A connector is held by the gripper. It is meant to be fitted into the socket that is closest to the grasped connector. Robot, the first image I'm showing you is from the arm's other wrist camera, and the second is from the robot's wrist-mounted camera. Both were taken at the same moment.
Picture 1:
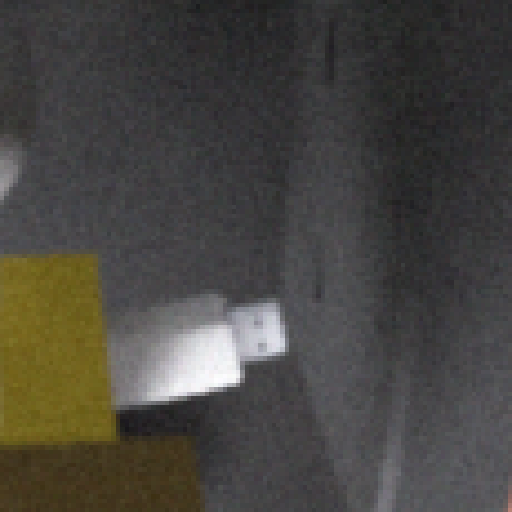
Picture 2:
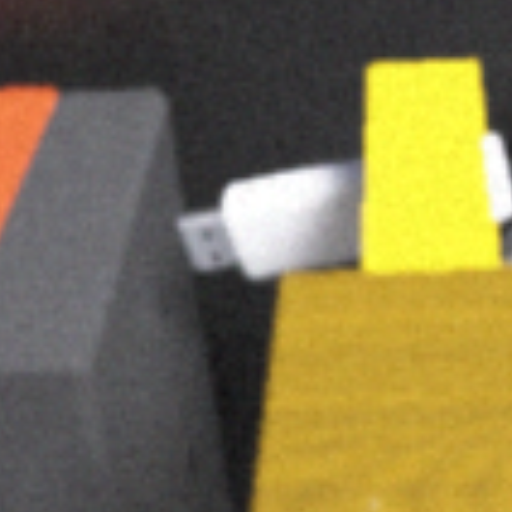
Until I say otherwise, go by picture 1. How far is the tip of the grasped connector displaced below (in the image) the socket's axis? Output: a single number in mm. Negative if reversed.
6.4
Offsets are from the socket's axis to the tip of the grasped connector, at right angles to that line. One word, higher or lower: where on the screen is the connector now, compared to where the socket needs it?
lower
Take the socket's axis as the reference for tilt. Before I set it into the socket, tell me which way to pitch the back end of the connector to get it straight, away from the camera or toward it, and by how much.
Toward the camera by 6°
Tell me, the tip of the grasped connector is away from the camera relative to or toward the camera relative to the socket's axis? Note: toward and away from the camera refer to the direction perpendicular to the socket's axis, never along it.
away
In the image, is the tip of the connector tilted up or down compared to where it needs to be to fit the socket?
up
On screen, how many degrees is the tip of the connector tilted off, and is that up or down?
10°, up
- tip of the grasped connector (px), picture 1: (282, 323)
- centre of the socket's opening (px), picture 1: (319, 271)
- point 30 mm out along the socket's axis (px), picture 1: (89, 284)
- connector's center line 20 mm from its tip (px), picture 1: (137, 358)
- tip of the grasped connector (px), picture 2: (188, 244)
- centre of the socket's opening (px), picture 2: (163, 307)
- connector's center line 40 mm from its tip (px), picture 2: (492, 178)
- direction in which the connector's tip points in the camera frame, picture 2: [-0.95, 0.24, 0.21]
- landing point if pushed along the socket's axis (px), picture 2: (156, 245)
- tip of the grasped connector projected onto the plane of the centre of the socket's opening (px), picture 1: (312, 321)
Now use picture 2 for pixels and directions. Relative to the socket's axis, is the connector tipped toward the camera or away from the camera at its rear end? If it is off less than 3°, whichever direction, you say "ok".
toward
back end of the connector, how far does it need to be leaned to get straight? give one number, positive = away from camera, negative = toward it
+7°
